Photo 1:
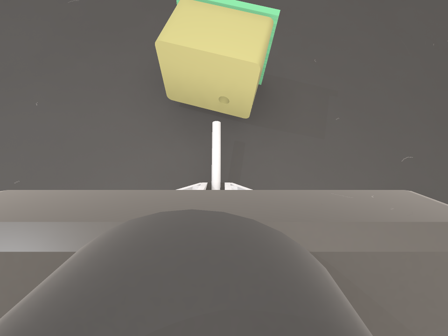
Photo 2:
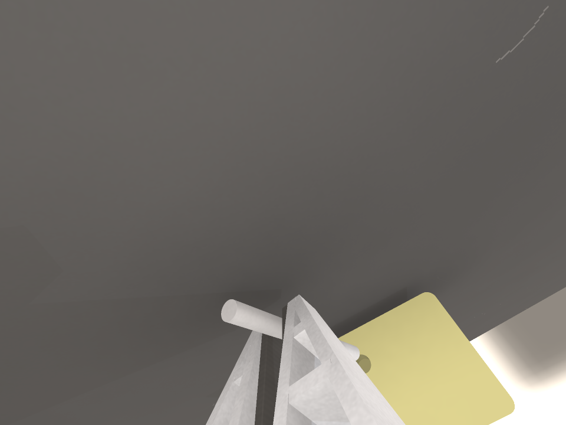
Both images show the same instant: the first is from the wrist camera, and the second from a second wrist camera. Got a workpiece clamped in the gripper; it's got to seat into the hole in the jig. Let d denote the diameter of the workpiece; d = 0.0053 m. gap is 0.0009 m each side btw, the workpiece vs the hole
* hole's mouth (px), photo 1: [223, 100]
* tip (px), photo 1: [216, 122]
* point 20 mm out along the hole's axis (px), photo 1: [215, 124]
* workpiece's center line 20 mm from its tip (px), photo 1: [216, 153]
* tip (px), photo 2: [353, 353]
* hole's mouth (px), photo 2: [362, 364]
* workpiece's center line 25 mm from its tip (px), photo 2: [316, 340]
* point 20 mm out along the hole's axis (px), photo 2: [354, 358]
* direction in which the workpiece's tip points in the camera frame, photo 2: [0.61, 0.46, 0.65]
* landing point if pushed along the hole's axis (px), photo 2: [359, 358]
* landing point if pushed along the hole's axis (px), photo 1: [223, 102]
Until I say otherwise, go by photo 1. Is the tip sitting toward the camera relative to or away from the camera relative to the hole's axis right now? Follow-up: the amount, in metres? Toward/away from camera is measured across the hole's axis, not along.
0.002 m away
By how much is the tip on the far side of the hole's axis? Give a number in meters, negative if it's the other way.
0.002
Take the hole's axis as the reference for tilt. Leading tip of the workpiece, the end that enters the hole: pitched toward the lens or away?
Toward the lens
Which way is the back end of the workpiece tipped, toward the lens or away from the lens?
Away from the lens
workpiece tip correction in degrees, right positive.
17
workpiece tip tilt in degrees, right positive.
-17
